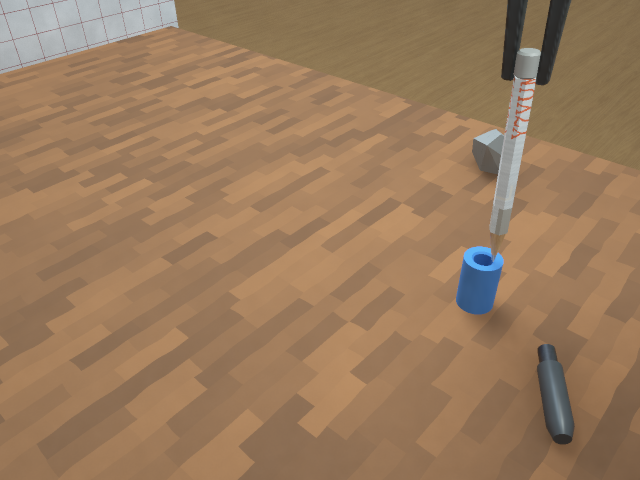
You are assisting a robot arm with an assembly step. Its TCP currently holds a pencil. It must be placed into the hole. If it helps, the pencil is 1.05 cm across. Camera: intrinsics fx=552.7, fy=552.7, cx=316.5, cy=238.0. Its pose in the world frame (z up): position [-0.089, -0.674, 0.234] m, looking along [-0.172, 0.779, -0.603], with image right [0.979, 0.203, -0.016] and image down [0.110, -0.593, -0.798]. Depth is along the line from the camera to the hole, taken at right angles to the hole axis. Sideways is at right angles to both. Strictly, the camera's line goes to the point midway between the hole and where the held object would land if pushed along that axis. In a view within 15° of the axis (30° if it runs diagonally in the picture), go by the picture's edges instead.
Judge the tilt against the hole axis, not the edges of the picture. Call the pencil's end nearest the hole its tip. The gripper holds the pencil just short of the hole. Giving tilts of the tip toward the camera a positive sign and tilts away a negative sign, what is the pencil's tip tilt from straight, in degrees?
+2°

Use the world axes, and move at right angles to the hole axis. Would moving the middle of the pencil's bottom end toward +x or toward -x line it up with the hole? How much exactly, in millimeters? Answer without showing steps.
5 mm -x

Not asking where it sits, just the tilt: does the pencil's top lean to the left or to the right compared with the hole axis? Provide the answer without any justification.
left

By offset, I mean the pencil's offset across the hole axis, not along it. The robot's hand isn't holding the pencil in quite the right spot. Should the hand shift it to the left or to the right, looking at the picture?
It should shift it to the left.

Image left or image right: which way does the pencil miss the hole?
Image right

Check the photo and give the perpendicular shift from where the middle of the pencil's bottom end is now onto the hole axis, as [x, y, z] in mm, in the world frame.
[-5.0, 2.0, 0.0]

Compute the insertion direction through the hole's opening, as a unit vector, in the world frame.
[0.00, 0.00, -1.00]
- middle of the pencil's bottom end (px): (492, 261)
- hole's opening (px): (483, 258)
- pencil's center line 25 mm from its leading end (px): (499, 224)
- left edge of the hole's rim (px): (473, 256)
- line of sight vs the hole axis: 52 deg
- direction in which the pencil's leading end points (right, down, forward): [0.04, 0.83, 0.56]
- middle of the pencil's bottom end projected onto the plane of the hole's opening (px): (492, 261)
